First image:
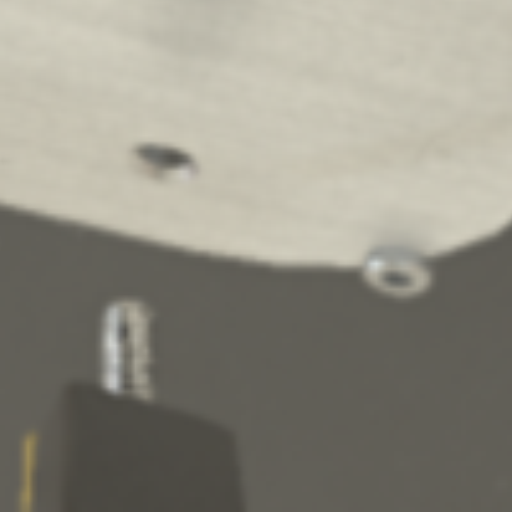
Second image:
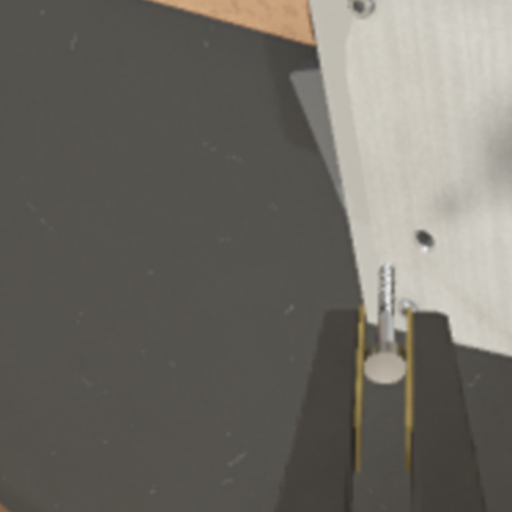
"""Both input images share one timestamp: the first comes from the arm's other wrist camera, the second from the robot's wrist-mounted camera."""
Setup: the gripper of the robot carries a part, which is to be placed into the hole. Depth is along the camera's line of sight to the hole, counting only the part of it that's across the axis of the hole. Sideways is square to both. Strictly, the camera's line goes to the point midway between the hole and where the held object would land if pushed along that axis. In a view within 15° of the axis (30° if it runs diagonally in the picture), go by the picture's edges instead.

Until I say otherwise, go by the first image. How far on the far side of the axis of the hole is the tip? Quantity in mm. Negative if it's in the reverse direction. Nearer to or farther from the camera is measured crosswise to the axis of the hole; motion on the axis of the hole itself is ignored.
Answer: 2
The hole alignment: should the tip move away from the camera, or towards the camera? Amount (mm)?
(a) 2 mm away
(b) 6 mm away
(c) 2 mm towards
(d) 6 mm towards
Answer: c
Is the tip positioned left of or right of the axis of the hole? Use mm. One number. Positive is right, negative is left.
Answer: 0
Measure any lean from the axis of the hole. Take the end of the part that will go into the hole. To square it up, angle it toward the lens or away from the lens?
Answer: Toward the lens
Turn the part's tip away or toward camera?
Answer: toward
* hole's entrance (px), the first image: x=162, y=163
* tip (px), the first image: x=128, y=319
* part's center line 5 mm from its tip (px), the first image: x=128, y=369
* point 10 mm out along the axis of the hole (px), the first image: x=135, y=302
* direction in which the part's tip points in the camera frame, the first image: [-0.01, -0.64, 0.77]
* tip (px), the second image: x=387, y=269
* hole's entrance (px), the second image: x=423, y=240
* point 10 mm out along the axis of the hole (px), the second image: x=398, y=270
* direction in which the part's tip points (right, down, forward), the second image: [-0.01, -0.64, 0.77]
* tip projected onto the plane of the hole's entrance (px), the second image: x=413, y=239
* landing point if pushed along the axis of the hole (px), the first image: x=156, y=178
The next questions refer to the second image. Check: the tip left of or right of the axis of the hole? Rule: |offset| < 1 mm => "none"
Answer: left
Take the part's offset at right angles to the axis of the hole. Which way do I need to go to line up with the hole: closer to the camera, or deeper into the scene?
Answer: Closer to the camera.
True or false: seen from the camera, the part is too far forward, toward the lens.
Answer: False
